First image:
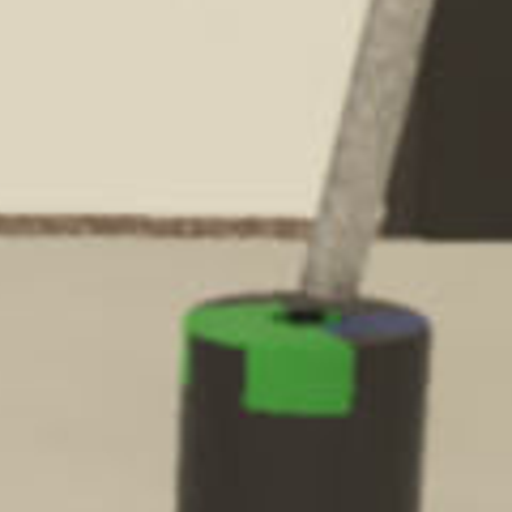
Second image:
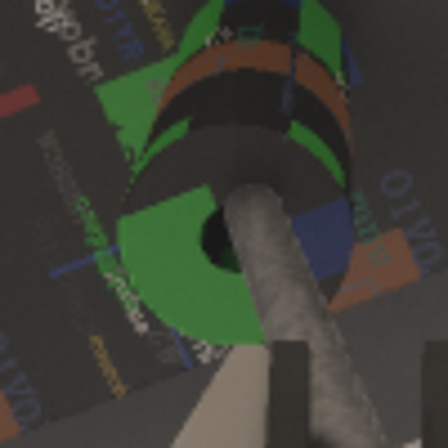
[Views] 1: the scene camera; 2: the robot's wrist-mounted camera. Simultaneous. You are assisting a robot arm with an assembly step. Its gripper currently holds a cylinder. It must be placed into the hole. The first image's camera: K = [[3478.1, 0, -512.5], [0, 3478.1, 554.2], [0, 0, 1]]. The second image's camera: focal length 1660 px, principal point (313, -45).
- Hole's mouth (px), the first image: (307, 317)
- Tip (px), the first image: (327, 292)
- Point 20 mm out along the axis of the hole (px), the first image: (320, 70)
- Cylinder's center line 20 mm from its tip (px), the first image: (387, 51)
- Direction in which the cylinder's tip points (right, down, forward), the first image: [-0.16, 0.93, 0.33]
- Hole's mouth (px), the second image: (235, 238)
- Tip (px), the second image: (252, 211)
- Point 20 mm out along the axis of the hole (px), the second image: (219, 340)
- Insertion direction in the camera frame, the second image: [0.01, -0.20, 0.98]
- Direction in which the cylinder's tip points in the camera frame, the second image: [-0.17, -0.19, 0.97]
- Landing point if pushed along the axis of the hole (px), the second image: (253, 205)
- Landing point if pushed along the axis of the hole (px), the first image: (326, 309)
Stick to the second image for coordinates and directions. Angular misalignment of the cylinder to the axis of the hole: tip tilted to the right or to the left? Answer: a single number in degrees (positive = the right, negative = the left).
-10.4
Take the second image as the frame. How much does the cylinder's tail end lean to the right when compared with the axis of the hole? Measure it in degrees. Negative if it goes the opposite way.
10.4
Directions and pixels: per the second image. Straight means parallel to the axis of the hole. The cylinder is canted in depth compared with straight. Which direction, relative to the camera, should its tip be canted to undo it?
Toward the camera
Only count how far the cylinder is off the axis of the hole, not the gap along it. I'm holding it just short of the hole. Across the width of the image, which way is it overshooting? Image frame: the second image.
To the right.
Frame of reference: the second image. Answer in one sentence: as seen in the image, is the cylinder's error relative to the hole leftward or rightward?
Its error is rightward.
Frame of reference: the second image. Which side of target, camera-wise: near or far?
Near.
